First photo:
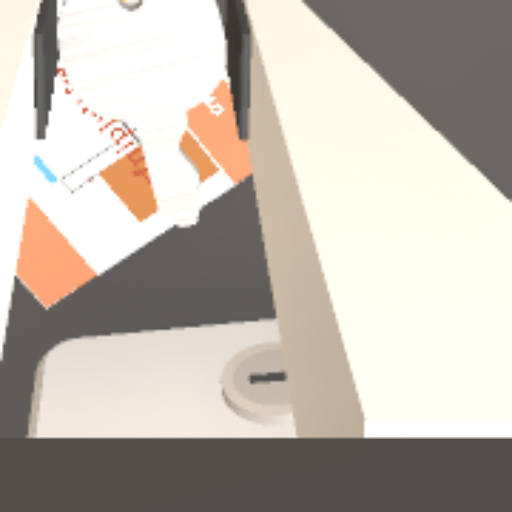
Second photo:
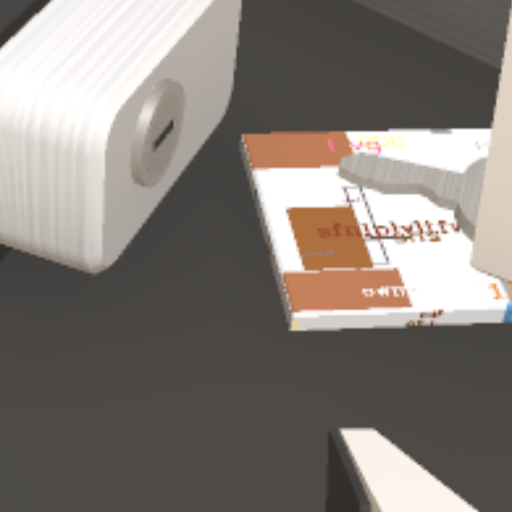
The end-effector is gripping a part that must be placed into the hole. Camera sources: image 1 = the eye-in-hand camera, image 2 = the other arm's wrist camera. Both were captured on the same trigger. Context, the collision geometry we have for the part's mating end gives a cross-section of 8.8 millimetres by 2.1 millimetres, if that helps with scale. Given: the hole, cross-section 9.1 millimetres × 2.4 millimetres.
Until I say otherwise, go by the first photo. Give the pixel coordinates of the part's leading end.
(188, 222)
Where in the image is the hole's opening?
(275, 377)
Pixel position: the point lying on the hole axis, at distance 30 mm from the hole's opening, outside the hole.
(260, 227)
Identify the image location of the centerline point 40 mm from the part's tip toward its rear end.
(135, 12)
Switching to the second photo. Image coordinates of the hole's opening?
(163, 135)
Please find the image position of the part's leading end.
(339, 166)
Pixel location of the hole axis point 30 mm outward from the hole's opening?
(323, 182)
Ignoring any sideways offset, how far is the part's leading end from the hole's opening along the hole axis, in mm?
30 mm
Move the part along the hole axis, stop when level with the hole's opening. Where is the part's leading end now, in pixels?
(188, 122)
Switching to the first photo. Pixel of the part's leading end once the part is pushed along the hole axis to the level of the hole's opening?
(205, 366)
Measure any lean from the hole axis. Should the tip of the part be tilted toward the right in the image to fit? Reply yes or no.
no
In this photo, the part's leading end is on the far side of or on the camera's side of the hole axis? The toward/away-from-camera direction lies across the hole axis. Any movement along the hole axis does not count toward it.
far side
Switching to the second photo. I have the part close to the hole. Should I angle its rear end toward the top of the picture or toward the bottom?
Bottom
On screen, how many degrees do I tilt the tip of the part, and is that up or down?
4°, up
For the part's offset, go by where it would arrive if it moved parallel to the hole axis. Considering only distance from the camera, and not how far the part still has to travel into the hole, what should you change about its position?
Move it closer to the camera
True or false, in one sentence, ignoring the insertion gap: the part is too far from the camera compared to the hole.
True, it is too far from the camera.
